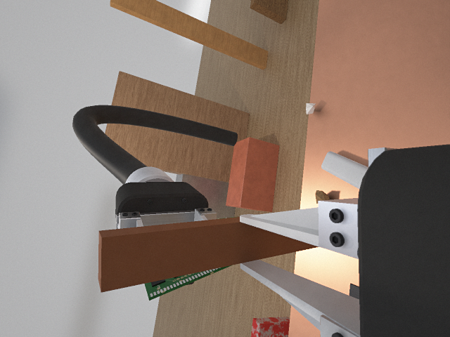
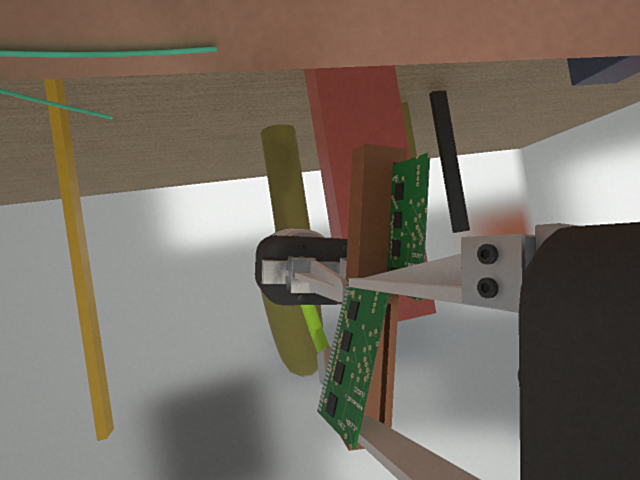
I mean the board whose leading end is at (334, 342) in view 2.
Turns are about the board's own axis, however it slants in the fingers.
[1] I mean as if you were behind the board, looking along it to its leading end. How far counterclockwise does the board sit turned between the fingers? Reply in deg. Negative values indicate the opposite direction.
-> -14
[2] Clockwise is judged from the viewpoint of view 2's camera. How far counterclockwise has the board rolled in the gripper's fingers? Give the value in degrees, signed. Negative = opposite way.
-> -14
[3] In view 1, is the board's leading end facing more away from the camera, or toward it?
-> Toward
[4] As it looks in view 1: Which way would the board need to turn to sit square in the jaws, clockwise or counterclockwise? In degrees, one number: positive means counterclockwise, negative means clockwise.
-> -14
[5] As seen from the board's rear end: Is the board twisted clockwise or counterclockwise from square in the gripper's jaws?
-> Clockwise
